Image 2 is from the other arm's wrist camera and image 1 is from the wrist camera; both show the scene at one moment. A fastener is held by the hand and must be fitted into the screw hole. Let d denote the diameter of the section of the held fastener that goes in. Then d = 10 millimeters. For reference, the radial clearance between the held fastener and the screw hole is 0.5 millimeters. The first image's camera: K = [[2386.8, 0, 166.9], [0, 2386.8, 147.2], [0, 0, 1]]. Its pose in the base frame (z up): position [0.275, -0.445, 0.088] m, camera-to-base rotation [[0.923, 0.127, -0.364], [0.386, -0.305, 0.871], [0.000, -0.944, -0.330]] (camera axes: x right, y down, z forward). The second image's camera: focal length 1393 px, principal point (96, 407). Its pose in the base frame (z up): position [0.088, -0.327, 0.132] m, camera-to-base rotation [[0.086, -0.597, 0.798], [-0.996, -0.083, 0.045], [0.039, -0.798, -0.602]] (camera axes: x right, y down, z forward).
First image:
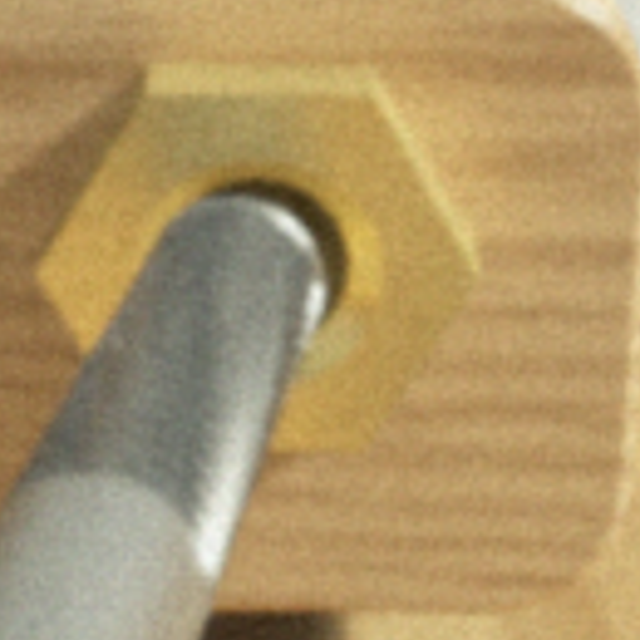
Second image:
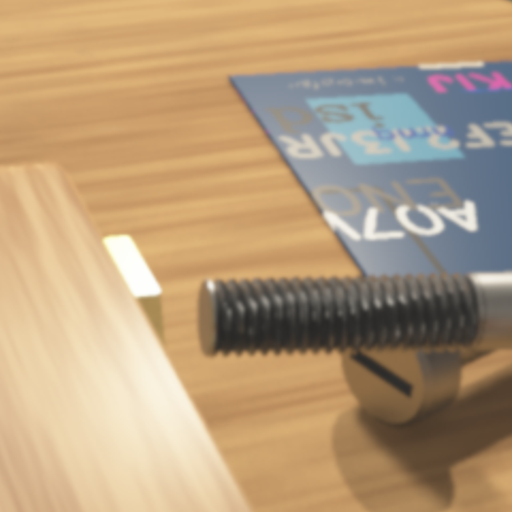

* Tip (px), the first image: (236, 277)
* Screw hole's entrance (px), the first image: (258, 276)
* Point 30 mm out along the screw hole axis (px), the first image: (258, 522)
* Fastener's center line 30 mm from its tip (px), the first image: (113, 538)
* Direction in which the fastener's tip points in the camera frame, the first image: [0.20, -0.33, 0.92]
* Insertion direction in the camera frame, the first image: [0.04, -0.33, 0.94]
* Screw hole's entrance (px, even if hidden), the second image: (138, 341)
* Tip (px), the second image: (203, 318)
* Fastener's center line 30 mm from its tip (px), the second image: (441, 312)
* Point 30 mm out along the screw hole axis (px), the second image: (361, 313)
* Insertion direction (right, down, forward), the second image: [-0.96, 0.13, -0.24]
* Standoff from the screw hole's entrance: 7.8 mm
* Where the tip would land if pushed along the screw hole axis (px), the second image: (142, 325)
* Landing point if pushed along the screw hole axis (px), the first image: (237, 225)
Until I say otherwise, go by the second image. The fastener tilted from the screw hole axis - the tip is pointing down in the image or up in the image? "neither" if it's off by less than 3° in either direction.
Up
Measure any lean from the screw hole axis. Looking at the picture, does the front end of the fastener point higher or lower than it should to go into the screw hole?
higher
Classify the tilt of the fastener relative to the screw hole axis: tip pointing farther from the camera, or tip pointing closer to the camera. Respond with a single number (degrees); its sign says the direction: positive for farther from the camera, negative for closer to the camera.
+8
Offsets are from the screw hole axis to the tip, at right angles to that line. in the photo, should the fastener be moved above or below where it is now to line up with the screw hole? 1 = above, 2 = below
2
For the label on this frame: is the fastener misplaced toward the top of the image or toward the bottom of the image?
Top
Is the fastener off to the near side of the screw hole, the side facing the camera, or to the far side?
near
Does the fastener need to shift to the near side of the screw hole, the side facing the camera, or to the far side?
far
